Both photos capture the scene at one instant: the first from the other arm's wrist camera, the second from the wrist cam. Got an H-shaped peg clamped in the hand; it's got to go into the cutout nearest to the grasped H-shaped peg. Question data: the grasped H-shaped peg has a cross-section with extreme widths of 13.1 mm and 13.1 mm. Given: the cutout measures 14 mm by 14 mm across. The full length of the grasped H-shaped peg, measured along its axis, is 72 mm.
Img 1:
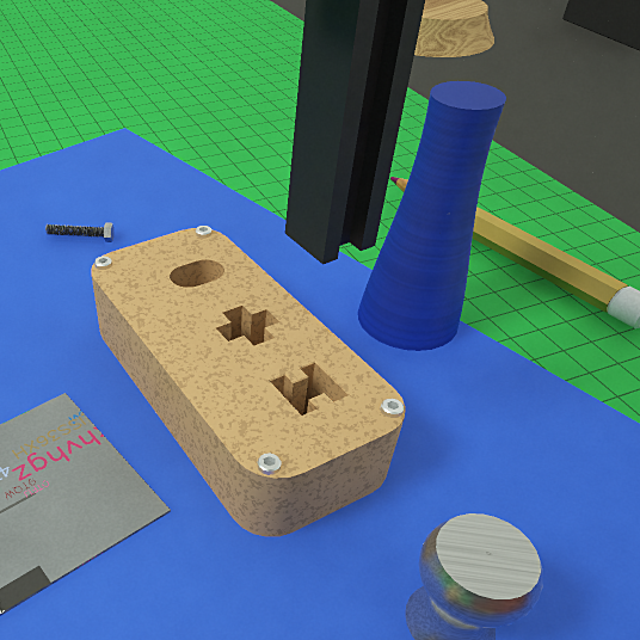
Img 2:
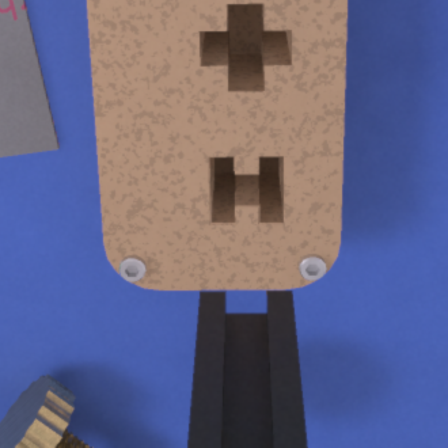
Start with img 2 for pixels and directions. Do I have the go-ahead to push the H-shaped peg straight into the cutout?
Yes. It's lined up and straight, so push it straight in.
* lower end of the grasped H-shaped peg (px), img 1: [328, 242]
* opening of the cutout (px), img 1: [308, 387]
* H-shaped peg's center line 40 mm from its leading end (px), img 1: [360, 24]
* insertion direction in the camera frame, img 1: [0.02, 0.68, 0.73]
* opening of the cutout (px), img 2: [247, 191]
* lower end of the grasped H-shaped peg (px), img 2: [246, 326]
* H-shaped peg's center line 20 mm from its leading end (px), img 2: [247, 430]
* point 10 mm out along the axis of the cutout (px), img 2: [247, 217]
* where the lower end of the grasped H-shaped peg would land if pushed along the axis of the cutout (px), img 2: [244, 190]
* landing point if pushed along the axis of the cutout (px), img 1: [307, 387]
